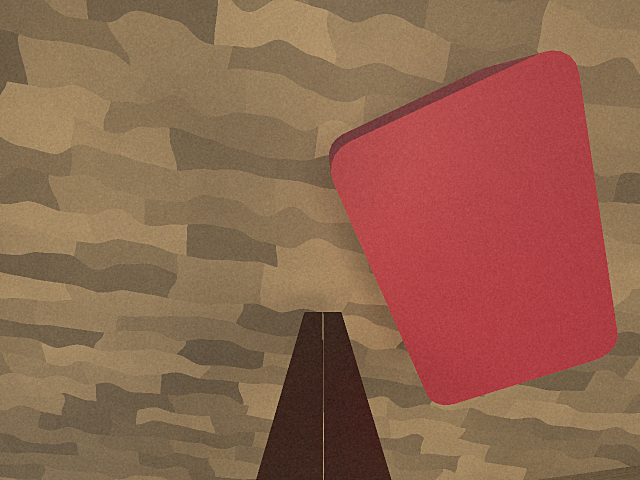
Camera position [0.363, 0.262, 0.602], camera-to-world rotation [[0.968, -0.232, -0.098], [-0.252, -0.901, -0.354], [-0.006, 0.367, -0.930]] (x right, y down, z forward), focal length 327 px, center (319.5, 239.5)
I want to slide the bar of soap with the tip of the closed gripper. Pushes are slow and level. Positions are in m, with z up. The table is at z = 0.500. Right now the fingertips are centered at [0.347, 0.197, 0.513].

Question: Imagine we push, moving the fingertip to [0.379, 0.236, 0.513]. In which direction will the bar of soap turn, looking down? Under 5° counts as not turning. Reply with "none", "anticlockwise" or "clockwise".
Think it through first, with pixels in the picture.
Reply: The push goes from [323, 330] to [398, 191].
In the picture, it goes mostly up.
The center of mass is at [468, 246].
The push's line passes left of the center of mass.
Pushing up, left of the center of mass, turns it clockwise.
Answer: clockwise
